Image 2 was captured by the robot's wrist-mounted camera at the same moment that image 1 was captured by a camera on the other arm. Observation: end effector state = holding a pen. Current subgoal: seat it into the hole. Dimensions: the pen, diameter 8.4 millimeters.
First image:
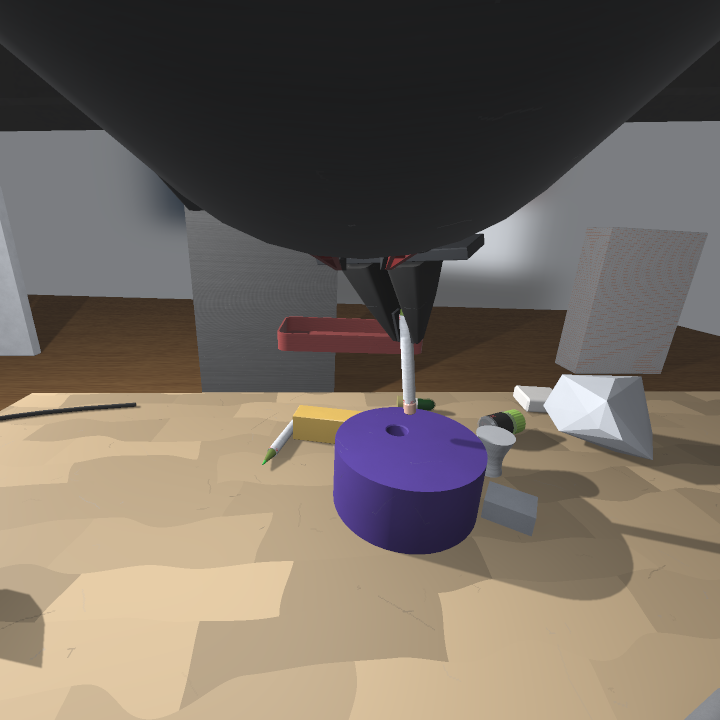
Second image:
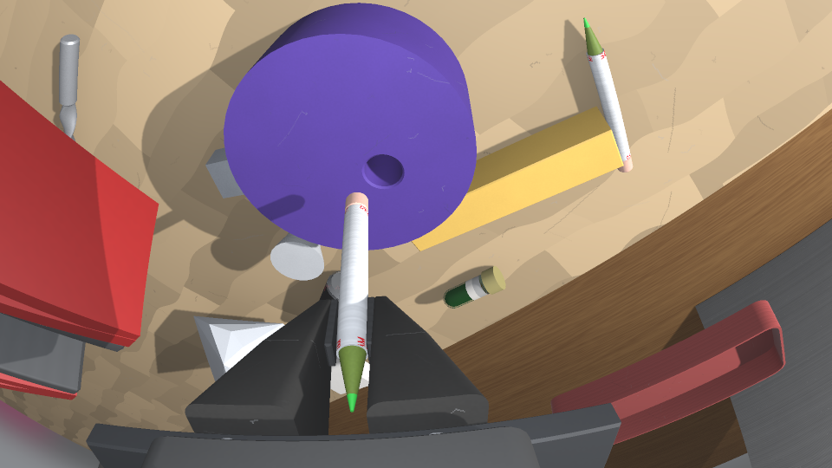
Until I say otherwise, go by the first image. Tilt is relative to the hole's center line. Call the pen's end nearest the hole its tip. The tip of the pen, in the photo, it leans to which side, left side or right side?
right
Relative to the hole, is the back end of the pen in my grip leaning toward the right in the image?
No
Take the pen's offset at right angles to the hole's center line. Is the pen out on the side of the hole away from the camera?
No
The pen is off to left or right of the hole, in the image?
Right
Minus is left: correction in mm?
-8 mm
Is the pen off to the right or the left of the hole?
It's off to the right.
